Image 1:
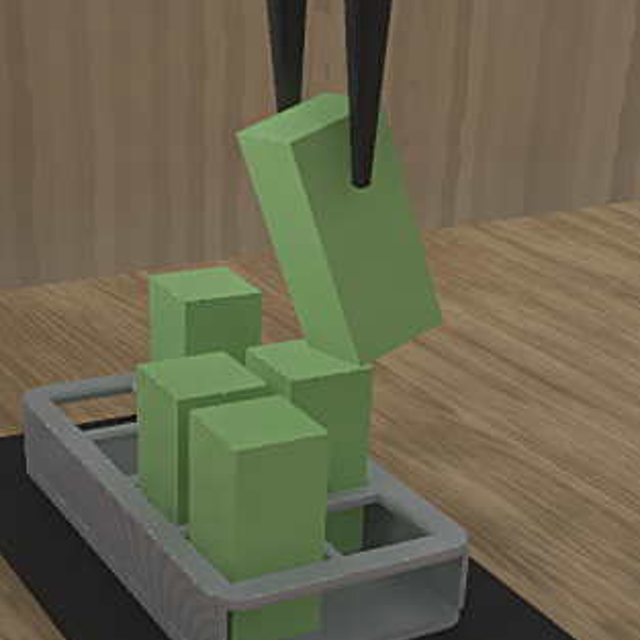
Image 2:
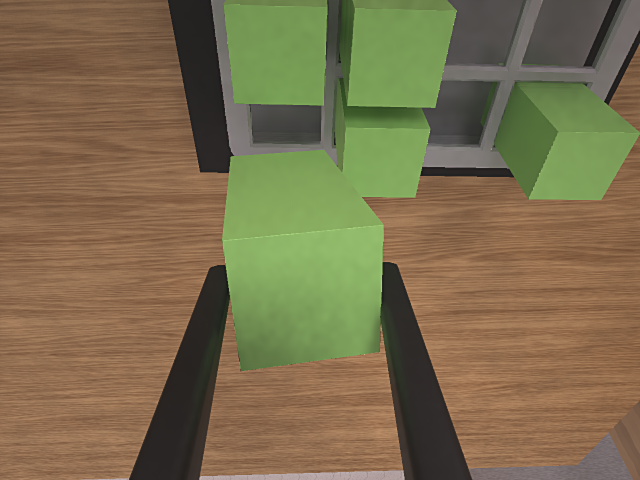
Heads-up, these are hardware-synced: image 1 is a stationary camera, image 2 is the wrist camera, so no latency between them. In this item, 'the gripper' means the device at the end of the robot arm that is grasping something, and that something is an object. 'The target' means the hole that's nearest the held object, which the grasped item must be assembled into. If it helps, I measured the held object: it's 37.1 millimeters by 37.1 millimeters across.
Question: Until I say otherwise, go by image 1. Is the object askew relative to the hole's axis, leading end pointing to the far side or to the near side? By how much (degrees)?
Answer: Far side, 3°

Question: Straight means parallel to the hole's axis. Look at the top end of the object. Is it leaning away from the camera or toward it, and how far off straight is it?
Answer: Toward the camera, 3 degrees

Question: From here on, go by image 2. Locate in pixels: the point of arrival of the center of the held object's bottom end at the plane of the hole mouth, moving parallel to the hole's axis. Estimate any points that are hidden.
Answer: [288, 114]

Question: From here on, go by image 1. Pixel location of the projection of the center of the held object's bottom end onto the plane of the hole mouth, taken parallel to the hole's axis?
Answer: [361, 519]

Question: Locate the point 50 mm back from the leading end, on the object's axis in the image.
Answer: [334, 205]

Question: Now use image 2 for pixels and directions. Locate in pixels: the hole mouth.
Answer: [285, 113]

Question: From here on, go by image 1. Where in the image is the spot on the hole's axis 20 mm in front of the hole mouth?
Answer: [366, 474]

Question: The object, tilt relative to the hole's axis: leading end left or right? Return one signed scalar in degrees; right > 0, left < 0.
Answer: 20

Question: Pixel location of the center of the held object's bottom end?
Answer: [374, 334]

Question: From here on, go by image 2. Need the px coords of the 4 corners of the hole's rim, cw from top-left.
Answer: [246, 77], [322, 78], [320, 145], [252, 144]

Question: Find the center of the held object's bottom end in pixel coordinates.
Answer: [281, 197]

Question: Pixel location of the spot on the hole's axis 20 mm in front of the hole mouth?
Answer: [284, 131]

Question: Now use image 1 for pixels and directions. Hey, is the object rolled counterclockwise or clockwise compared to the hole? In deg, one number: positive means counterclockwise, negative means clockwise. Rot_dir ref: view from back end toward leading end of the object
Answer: 2

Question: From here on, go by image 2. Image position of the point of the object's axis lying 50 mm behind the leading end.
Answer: [294, 247]

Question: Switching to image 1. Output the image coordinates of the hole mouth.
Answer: [362, 520]

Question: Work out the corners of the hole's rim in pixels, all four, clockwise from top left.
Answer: [294, 509], [379, 490], [432, 532], [345, 553]

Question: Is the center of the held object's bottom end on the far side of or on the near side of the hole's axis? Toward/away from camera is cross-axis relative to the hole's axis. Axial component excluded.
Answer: Far side

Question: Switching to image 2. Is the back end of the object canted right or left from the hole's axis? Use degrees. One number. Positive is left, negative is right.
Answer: -6

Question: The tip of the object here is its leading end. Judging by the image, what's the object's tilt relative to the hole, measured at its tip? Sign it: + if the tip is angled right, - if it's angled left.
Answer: -6°
